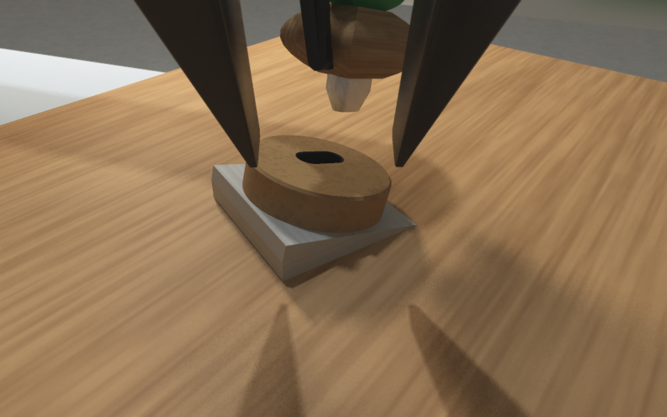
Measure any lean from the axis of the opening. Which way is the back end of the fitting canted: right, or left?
It's canted left.
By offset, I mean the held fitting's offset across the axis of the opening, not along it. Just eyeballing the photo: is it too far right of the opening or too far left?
It's too far right.
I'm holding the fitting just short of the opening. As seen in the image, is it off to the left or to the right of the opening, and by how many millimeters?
To the right, 7.1 mm
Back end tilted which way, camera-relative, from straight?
Away from the camera.
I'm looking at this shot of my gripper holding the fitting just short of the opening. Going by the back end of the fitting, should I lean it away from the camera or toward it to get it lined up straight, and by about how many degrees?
Toward the camera, 6°
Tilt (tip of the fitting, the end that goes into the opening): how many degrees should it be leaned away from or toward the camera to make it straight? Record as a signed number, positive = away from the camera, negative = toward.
6°
